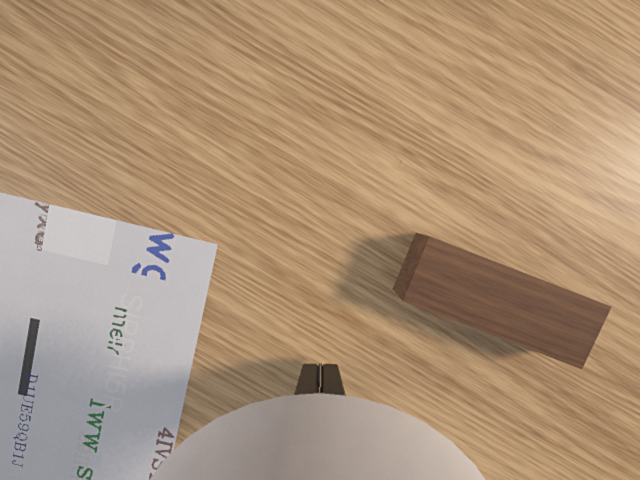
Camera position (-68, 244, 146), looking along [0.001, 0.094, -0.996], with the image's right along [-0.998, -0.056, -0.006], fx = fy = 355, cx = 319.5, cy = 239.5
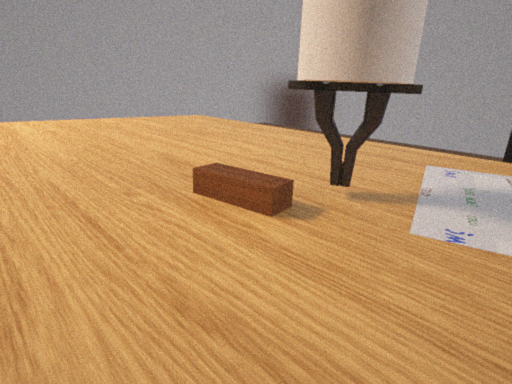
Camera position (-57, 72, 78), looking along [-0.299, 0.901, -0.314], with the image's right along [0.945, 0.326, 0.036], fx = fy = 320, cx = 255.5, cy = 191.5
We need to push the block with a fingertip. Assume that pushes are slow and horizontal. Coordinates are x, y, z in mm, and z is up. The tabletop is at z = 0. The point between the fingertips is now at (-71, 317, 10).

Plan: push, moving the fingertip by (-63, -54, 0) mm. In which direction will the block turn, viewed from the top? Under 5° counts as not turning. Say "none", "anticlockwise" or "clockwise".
clockwise

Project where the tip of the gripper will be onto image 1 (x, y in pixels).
(491, 264)

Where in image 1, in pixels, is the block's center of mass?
(494, 297)

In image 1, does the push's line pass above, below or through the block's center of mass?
Above it
